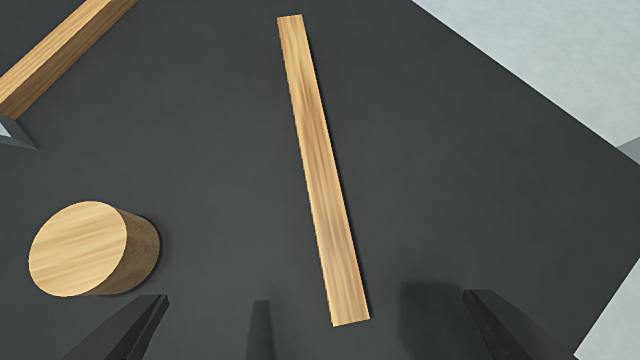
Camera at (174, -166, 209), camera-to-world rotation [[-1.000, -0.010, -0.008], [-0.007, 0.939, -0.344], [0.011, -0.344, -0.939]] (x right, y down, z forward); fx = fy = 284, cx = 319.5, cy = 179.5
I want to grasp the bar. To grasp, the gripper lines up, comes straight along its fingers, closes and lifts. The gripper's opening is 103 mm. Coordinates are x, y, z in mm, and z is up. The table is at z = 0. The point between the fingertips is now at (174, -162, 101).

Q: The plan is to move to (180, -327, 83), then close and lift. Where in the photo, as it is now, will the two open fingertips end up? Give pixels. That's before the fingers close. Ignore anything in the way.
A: (225, 3) and (393, 3)

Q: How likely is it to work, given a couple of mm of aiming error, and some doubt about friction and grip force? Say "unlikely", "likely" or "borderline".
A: unlikely

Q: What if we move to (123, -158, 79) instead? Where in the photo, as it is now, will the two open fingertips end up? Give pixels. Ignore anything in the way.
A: (316, 309) and (559, 304)

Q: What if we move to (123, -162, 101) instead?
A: (316, 299) and (606, 294)

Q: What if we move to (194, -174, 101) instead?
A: (119, 262) and (402, 258)

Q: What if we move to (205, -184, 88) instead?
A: (121, 240) and (367, 236)
